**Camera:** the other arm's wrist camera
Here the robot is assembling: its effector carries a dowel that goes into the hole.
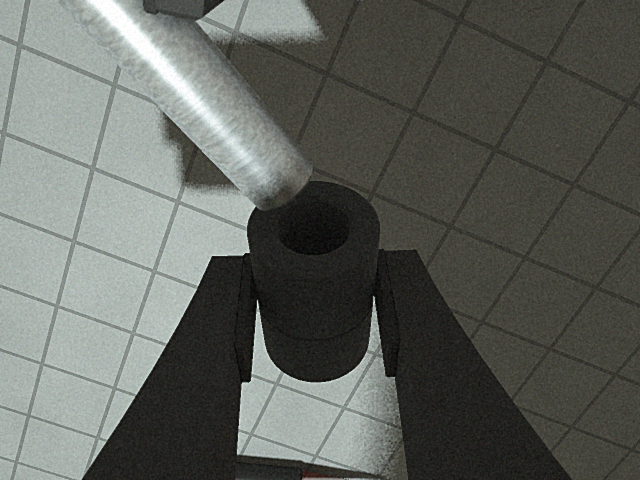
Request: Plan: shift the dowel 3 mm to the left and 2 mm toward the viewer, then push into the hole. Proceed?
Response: No. That move goes the wrong way. Tilt the dowel's tail end 34 deg to the right and 10 deg toward the viewer, pivoting on its tip. Shift the dowel 3 mm to the right and 2 mm toward the viewer. Then guide it straight in.
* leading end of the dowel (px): (286, 186)
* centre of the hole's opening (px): (313, 223)
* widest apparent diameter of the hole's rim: 74 px
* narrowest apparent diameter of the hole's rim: 54 px
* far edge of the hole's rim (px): (311, 198)
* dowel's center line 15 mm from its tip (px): (213, 104)
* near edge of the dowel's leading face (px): (284, 205)
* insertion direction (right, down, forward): [0.01, 0.67, 0.74]
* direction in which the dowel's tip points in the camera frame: [0.57, 0.62, 0.54]
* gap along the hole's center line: 6 mm
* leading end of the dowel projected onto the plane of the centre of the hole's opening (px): (289, 216)
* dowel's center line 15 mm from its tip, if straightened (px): (279, 92)
